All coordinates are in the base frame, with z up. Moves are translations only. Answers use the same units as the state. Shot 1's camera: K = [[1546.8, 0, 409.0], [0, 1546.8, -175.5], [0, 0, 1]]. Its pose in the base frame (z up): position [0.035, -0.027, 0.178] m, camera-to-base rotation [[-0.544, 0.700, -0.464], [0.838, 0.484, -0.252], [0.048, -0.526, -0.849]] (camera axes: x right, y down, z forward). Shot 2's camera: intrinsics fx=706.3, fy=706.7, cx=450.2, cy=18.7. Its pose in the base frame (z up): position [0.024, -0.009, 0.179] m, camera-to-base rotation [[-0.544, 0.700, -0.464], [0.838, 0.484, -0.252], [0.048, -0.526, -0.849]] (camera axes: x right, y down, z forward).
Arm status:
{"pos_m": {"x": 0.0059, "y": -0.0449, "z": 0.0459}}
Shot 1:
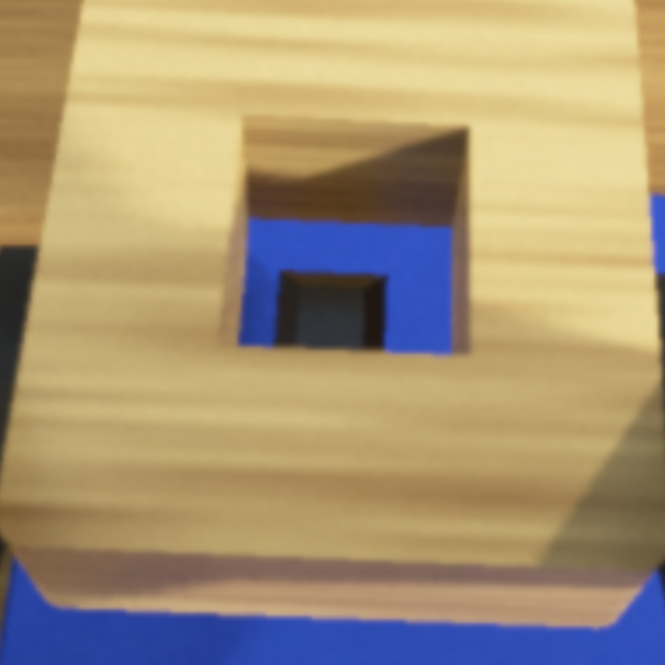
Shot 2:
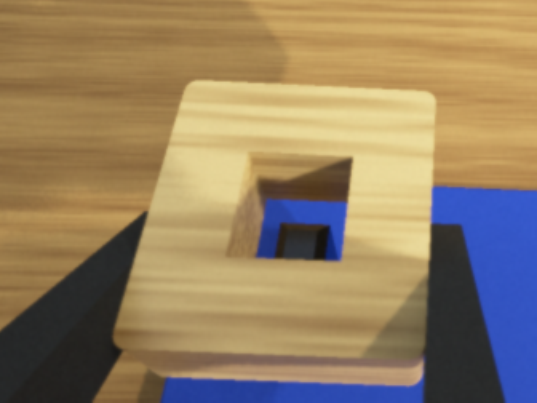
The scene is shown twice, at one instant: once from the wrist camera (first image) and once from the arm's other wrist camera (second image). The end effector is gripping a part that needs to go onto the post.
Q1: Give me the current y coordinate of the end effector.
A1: -0.0449 m
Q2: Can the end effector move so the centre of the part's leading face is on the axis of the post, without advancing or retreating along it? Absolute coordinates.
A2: {"x": 0.0061, "y": -0.0463, "z": 0.0459}
